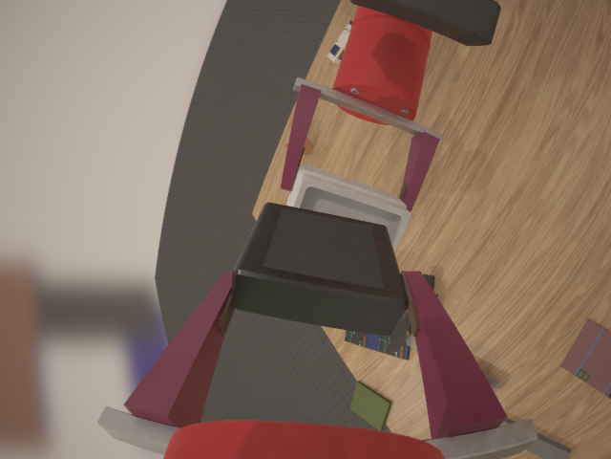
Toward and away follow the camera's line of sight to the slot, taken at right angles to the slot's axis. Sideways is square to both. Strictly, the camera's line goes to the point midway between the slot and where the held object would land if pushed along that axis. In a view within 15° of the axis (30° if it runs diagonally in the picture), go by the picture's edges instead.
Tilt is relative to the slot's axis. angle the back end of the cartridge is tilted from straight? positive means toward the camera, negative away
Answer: -3.7°
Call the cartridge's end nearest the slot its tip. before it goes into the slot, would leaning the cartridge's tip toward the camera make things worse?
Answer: yes
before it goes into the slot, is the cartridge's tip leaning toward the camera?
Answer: yes
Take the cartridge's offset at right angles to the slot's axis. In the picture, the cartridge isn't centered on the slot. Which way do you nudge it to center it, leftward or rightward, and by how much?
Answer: Rightward, 15.7 mm
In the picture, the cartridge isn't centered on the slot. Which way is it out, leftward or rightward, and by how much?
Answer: Leftward, 15.7 mm
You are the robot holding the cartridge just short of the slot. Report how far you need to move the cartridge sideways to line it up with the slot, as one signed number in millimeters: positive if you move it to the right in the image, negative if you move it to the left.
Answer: +15.7 mm
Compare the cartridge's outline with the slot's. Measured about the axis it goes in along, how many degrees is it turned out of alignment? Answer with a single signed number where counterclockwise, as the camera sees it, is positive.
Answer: +8.2 degrees
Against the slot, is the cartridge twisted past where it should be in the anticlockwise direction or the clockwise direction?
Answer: anticlockwise
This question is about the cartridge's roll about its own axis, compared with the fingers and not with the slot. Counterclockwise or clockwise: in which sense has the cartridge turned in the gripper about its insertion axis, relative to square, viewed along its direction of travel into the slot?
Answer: Clockwise
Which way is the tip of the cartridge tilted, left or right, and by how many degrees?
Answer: Right, 8.9 degrees
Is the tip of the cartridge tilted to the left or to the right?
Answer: The tip is tilted to the right.
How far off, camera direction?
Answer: 10.3 mm too close to the camera.
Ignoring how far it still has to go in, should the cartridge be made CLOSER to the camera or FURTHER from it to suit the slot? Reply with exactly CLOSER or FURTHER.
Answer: FURTHER
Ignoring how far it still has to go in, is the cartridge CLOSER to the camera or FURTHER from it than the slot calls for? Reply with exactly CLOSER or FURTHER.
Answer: CLOSER
